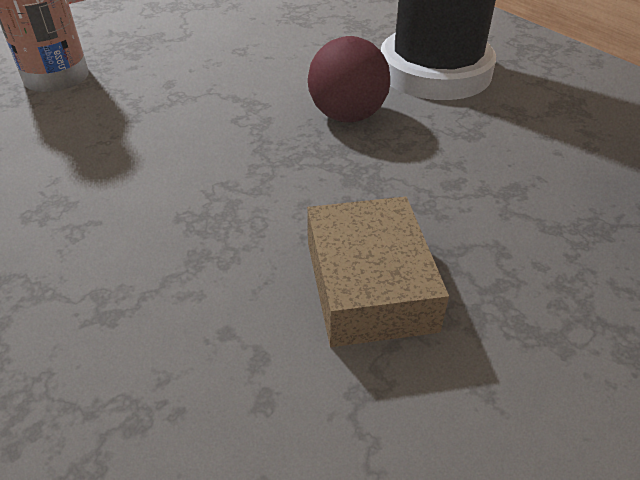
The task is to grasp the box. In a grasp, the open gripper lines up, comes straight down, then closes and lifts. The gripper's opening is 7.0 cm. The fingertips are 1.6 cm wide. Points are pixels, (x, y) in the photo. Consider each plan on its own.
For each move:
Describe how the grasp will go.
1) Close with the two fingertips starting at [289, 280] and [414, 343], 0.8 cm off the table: It slips out as the fingers close.
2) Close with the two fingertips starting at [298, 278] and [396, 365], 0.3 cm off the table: It slips out as the fingers close.
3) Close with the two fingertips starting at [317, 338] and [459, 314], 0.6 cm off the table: It's held firmly, and lifts cleanly.
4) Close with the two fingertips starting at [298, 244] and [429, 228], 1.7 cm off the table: It's held firmly, and lifts cleanly.
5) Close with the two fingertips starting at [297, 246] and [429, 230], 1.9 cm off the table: It's held firmly, and lifts cleanly.
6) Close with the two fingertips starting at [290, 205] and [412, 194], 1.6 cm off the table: The fingers miss it, and close on air.
